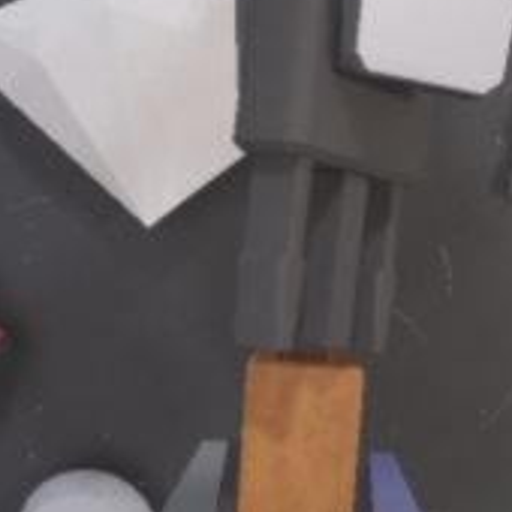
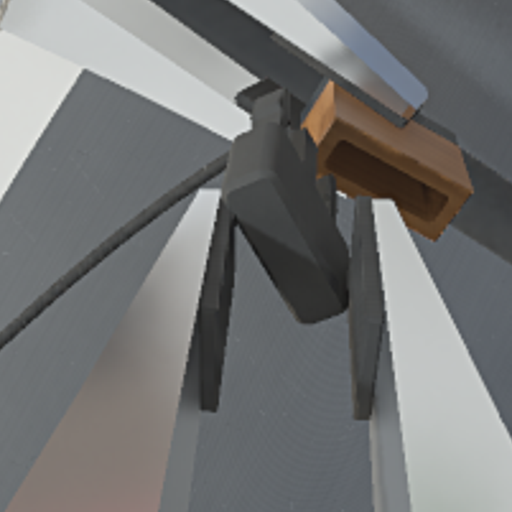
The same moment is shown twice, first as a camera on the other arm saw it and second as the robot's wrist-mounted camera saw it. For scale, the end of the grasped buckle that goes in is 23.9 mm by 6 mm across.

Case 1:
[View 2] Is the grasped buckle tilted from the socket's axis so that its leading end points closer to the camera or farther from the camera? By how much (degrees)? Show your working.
Leading end at (297, 142)
30 mm back along its center line: (288, 231)
If it were straight, that would be at (293, 226)
The difference has a component of 4.8 px farther from the camera
At about 5.68 px/mm, that's 4.8 / 5.68 = 0.8 mm
Its rear end leans asin(0.8 / 30) = 2° that way, so its leading end points closer to the camera
Final answer: closer, 2 degrees
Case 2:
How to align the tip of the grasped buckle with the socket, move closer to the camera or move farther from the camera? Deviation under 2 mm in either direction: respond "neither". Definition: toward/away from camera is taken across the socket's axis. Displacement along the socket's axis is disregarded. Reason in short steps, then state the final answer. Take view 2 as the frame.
View 2: leading end at (297, 142), socket at (387, 182)
View 1: leading end at (313, 347), socket at (305, 355)
Let g be the gap along the axis, d the offset away from view 2's camera, and s the offset to the right in view 2
s ≈ -16.1 mm
In view 2 it looks -9.5 mm out along the axis: 0.47 g + 0.88 d + 0.09 s = -9.5
In view 1 it looks 0.9 mm out along the axis: 1.0 g + 0.03 d + 0.05 s = 0.9
Solving: g = 2.0 mm, d = -10.2 mm
Final answer: farther
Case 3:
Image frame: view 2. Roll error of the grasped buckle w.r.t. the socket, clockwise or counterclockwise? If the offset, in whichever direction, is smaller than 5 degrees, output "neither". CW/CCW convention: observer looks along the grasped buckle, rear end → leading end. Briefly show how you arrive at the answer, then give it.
Across its leading end, its midline runs from (282, 148) to (312, 136)
Matched to the socket, that would run from (289, 155) to (305, 129)
So it's rolled about 34° clockwise
Final answer: clockwise
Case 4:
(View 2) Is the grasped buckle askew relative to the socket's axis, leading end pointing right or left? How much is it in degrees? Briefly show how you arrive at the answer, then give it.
Leading end at (297, 142)
30 mm back along its center line: (288, 231)
If it were straight, that would be at (293, 226)
The difference has a component of 5.3 px left
At about 6.56 px/mm, that's 5.3 / 6.56 = 0.8 mm
Its rear end leans asin(0.8 / 30) = 2° that way, so its leading end points right
Final answer: right, 2 degrees
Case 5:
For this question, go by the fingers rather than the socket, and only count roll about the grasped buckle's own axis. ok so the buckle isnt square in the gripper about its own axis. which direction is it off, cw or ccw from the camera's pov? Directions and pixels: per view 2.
ccw
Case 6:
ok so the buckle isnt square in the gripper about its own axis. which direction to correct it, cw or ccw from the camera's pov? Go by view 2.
cw
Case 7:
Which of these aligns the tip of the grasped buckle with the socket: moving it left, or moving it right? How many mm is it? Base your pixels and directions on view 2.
right, 16.1 mm
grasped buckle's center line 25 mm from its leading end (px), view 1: (339, 120)
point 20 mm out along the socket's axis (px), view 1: (317, 197)
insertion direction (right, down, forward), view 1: [-0.08, 0.98, 0.17]
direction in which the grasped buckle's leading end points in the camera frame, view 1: [-0.12, 0.98, 0.18]
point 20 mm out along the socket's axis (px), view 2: (395, 237)
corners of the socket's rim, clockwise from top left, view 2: (340, 137), (451, 197), (431, 224), (321, 166)
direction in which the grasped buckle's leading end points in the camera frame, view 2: [0.02, -0.52, 0.85]
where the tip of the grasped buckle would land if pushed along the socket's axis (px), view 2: (297, 137)
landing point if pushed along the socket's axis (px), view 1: (311, 366)
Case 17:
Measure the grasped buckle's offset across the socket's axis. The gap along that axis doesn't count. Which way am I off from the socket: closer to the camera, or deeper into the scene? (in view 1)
Closer to the camera.
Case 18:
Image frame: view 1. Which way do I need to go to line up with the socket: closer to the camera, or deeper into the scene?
Deeper into the scene.
